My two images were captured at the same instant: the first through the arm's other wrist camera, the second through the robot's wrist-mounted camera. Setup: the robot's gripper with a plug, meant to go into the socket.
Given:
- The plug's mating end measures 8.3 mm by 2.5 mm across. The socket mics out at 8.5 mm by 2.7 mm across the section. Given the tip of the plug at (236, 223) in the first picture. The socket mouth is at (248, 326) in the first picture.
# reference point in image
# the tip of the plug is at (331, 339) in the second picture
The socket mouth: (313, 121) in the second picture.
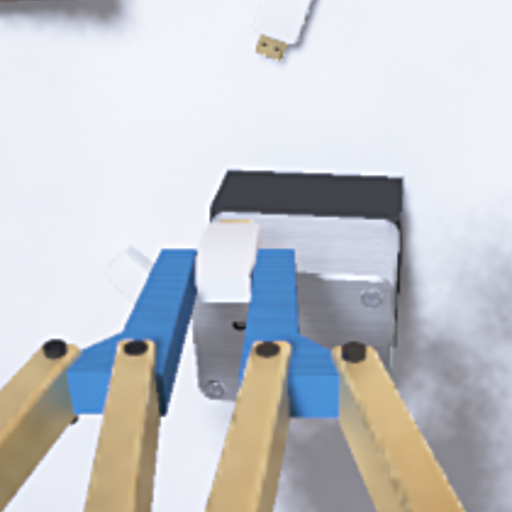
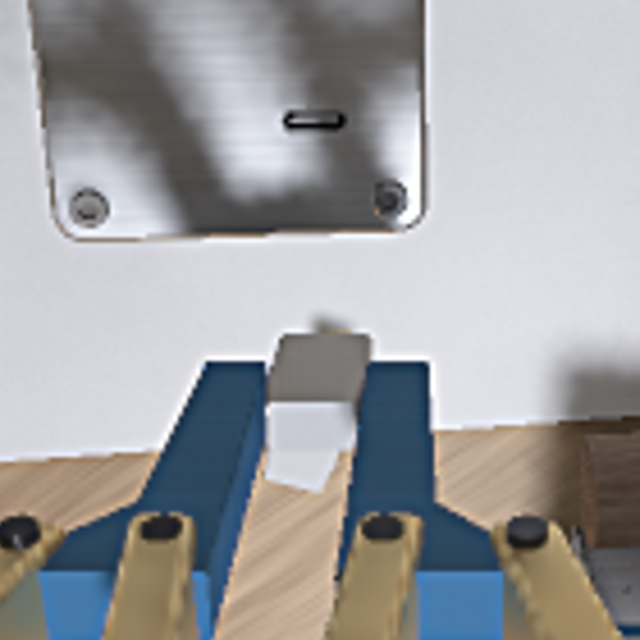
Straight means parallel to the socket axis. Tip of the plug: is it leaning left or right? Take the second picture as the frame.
Right.
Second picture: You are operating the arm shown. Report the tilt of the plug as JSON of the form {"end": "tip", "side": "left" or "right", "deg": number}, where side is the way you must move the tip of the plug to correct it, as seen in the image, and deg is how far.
{"end": "tip", "side": "left", "deg": 5.8}
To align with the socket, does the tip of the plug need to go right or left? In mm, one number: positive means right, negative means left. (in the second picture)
-1.7
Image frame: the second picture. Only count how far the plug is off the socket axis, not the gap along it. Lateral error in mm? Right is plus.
1.7 mm
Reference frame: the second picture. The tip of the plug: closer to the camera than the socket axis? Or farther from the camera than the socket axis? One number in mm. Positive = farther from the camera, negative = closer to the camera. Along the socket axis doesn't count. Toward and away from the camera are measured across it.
32.0
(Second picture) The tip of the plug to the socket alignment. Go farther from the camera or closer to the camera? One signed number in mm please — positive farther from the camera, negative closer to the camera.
-32.0
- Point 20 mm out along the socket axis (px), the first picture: (234, 373)
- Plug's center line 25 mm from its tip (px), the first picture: (225, 278)
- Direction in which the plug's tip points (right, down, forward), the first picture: [0.00, -0.49, 0.87]
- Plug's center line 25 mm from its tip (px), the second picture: (314, 412)
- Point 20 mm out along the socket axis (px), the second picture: (314, 158)
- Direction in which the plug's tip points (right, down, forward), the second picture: [0.00, -0.38, 0.93]
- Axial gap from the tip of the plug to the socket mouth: 2.5 mm
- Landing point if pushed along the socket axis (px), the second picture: (331, 333)
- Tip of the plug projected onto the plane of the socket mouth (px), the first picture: (238, 218)
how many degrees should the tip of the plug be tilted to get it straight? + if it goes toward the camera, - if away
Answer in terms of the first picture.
+2.2°
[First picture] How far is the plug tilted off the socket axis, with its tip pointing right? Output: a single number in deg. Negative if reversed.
-5.4
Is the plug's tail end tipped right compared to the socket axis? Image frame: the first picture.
Yes
